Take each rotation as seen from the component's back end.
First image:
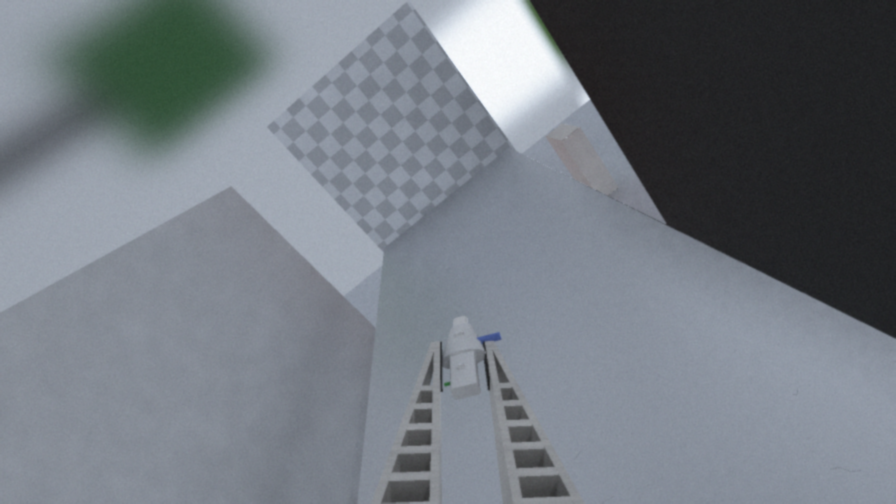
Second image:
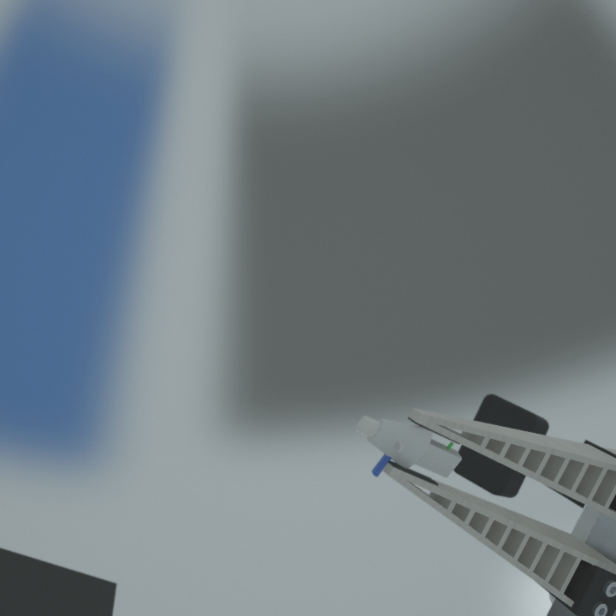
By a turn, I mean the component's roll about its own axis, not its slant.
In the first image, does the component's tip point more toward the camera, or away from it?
away
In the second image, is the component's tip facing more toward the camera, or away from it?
toward
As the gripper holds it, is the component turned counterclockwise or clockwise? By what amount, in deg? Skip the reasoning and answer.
counterclockwise, 15 degrees
